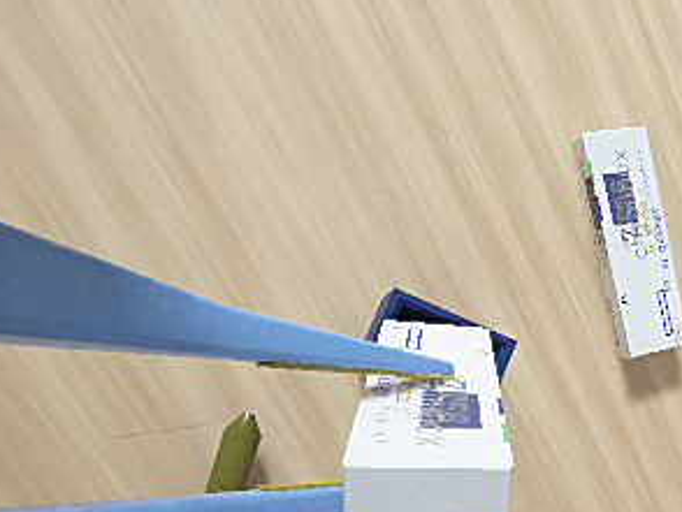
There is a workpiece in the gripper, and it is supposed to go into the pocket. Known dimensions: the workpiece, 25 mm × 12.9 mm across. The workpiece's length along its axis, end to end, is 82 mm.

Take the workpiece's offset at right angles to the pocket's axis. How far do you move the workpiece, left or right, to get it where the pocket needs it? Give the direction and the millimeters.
2.1 mm right

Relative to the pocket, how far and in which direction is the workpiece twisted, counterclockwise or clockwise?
It's twisted 21° counterclockwise.

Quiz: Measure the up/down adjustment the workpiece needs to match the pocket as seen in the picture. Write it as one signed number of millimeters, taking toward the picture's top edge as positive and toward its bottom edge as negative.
-1.4 mm

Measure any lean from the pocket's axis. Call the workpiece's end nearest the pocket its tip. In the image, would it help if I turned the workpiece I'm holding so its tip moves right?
No

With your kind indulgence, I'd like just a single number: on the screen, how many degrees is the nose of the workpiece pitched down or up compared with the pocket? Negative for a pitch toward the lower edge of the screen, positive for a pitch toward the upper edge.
+16°
